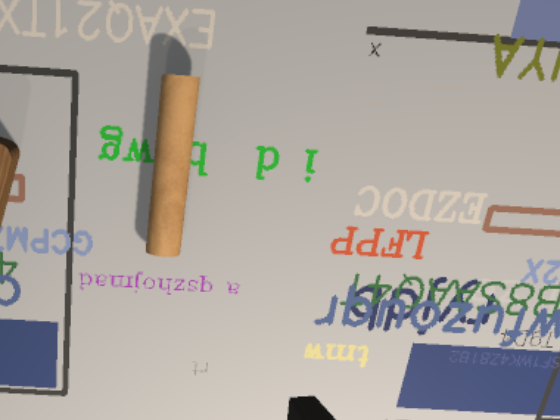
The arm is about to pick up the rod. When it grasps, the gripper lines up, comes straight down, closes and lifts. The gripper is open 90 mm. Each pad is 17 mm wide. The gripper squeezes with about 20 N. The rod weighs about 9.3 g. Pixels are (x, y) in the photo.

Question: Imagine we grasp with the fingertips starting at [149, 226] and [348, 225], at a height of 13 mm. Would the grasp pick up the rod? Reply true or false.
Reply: false
